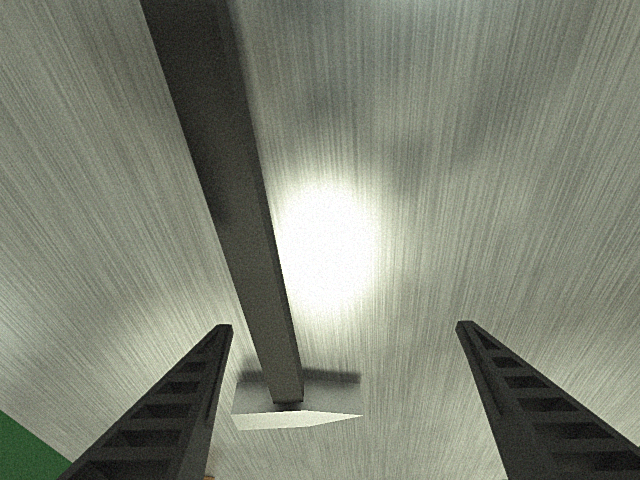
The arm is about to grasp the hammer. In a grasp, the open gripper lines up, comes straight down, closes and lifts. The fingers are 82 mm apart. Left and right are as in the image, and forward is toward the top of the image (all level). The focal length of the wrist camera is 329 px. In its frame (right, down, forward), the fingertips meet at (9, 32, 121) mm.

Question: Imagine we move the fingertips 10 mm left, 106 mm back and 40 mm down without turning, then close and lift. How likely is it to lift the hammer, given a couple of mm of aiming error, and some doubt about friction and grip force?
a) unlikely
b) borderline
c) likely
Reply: c
